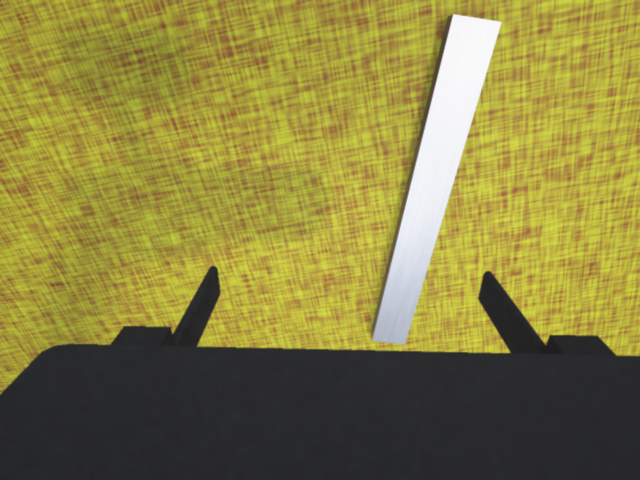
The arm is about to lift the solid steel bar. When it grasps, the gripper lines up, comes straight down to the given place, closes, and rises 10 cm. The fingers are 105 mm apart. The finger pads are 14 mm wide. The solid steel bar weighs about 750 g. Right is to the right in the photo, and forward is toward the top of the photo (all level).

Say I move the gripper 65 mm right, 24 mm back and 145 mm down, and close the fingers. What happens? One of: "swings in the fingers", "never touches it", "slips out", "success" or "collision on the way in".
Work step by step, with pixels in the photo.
Open fingertips: (355, 207) and (492, 209)
Their height above the table: 7 mm
Way in: clear.
The fingers overlap it by 6 mm from their tips.
Width at the pads: 31 mm
Once gripped, the pads press on it about 5° from head-on.
Weight: about 750 g
Center of mass: (422, 208), 0 mm horizontally from the middle of where it's gripped
The pads can hold that.
Answer: success

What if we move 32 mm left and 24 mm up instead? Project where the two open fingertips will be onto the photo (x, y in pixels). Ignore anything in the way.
(112, 315) and (412, 321)

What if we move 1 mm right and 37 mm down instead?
(241, 239) and (455, 243)

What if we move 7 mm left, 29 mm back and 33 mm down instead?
(229, 294) and (433, 298)

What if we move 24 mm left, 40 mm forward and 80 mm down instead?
(204, 140) and (396, 143)

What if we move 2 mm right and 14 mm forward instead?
(221, 249) and (492, 254)

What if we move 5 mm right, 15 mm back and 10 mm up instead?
(229, 326) and (494, 332)

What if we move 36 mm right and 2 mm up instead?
(309, 283) and (574, 288)
